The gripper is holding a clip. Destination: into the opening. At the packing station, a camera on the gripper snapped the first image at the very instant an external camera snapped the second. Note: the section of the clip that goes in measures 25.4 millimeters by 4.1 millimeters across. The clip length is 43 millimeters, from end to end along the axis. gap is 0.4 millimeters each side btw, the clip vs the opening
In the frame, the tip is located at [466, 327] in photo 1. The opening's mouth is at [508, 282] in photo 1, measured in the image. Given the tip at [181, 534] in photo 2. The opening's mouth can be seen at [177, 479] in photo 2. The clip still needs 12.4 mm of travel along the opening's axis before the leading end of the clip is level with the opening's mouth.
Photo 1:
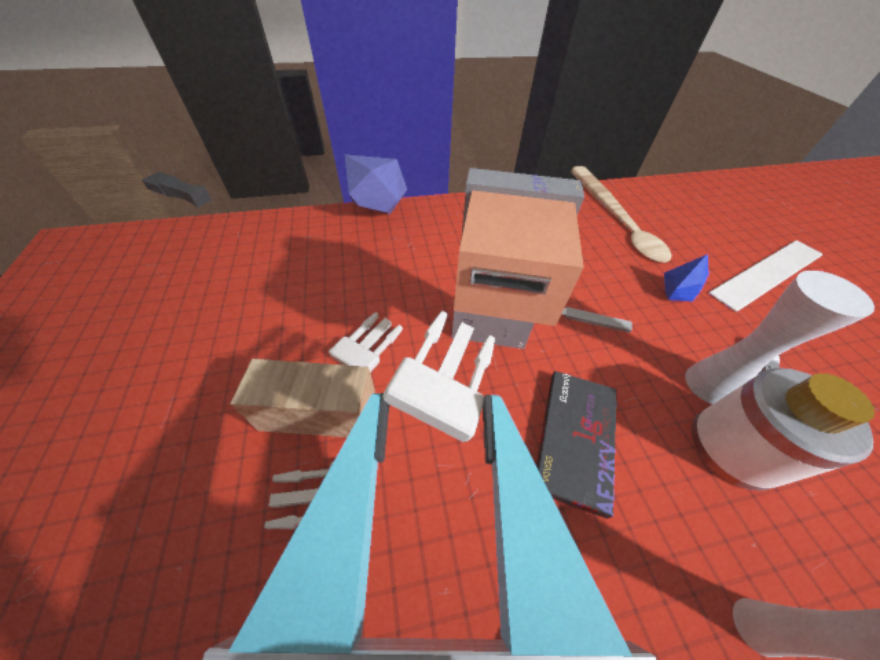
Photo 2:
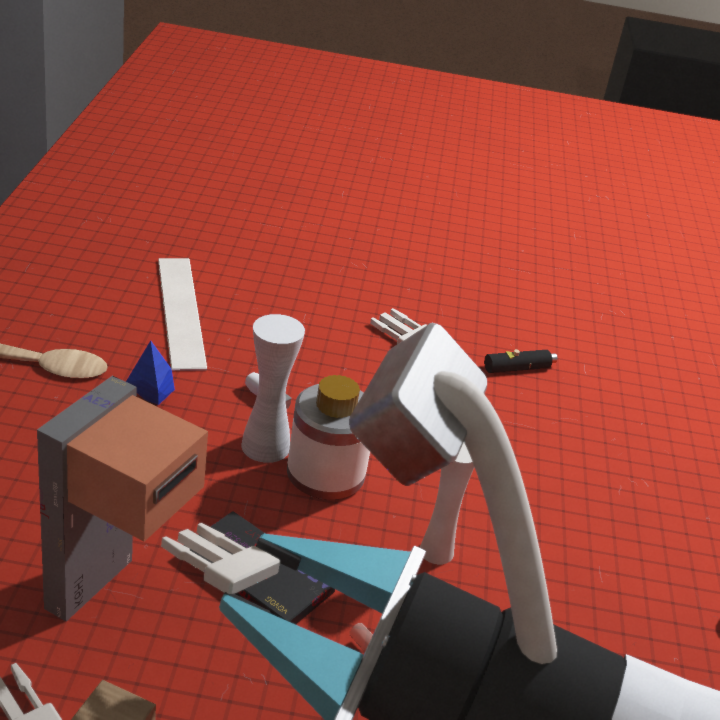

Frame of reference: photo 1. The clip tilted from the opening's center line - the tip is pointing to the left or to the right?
right
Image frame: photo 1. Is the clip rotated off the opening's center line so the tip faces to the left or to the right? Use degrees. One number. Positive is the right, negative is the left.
10
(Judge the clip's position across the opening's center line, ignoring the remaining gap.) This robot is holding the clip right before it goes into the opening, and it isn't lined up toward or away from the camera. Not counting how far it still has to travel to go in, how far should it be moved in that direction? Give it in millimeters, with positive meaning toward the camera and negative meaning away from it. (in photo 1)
+13.9 mm
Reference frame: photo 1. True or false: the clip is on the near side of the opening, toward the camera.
False
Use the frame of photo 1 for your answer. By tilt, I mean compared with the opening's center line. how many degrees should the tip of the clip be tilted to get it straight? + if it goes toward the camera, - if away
+9°
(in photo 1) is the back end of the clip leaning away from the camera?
no
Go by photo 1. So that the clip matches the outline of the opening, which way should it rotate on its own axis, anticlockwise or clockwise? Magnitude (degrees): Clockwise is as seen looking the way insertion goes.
anticlockwise, 15 deg
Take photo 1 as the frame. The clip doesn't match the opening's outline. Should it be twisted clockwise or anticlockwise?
anticlockwise
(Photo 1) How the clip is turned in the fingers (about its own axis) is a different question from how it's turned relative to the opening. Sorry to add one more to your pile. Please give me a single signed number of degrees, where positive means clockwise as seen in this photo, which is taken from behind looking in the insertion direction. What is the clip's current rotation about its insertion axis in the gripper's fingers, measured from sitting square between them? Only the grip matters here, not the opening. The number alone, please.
18
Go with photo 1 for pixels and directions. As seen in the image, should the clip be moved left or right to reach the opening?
Right
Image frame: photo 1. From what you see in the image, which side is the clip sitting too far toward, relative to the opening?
The left
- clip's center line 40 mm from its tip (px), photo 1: [429, 411]
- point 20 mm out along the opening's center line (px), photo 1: [506, 324]
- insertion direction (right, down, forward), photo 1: [0.17, -0.77, 0.61]
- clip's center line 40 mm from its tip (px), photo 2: [251, 575]
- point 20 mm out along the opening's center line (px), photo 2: [216, 499]
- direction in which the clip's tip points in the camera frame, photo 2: [-0.78, -0.32, 0.54]
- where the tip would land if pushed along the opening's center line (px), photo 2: [157, 522]
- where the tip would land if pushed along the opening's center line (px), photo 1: [470, 304]
